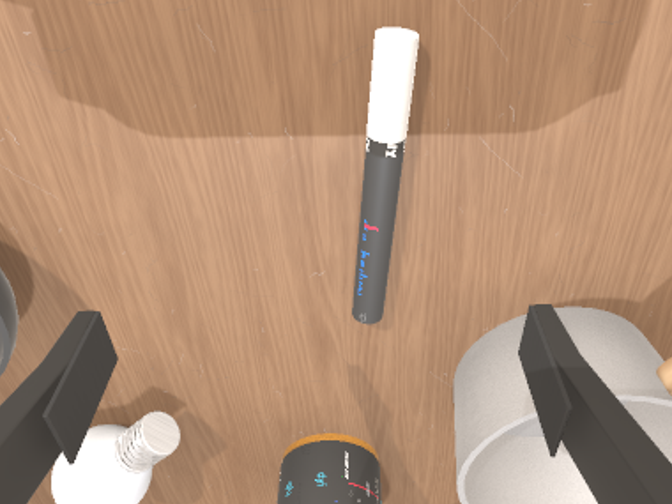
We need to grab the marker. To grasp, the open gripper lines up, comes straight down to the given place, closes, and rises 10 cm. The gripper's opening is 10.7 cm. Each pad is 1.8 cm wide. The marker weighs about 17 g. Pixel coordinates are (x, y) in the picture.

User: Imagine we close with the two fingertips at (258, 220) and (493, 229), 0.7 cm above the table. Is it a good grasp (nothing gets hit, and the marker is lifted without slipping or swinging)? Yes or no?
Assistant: Yes
